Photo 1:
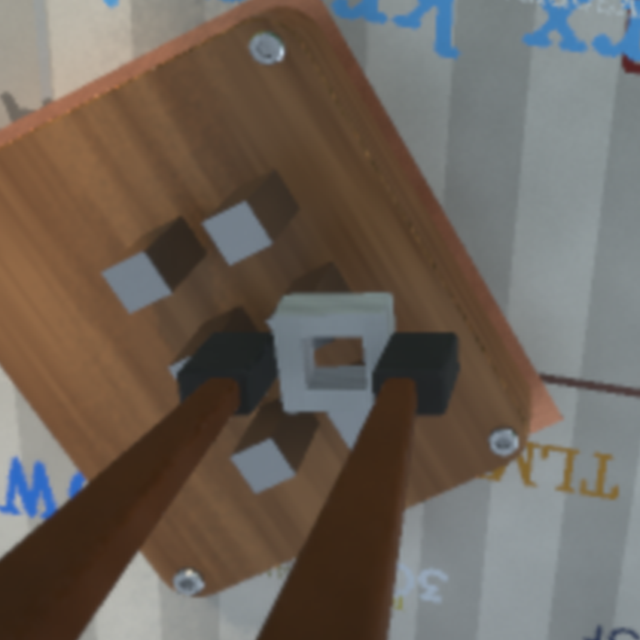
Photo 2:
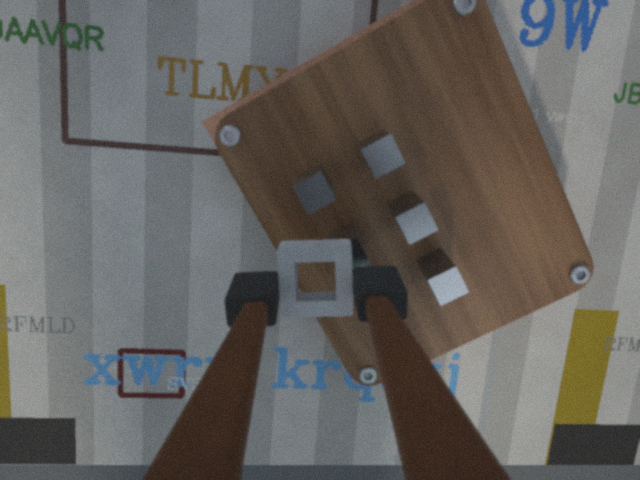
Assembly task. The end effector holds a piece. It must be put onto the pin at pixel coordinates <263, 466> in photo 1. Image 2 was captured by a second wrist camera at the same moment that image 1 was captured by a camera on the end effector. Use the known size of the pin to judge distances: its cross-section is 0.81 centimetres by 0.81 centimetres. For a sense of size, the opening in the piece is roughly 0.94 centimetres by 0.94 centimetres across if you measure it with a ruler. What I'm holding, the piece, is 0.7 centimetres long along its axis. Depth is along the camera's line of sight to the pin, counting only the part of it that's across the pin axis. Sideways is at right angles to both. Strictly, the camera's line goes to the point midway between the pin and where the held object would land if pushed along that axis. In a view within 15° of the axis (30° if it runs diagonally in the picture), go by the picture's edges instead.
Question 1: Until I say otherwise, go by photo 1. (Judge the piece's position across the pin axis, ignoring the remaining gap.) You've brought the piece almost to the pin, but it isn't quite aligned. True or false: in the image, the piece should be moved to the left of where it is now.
True
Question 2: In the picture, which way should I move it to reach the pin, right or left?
left
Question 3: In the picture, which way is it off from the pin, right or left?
right
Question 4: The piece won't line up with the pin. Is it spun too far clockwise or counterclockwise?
It's spun 26° too far clockwise.
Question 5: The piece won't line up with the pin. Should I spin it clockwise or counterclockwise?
Spin it 26° counterclockwise.
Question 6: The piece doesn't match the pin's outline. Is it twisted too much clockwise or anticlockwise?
clockwise
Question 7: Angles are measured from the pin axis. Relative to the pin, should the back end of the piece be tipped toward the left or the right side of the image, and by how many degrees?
Toward the left side, 4 degrees
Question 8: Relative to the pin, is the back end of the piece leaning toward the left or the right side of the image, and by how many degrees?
Toward the right side, 4 degrees
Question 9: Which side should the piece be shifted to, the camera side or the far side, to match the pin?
The far side, 32 mm.
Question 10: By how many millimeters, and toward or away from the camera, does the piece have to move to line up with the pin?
32 mm away from the camera.
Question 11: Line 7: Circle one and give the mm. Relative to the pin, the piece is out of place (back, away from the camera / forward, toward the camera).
Forward, toward the camera, 32 mm
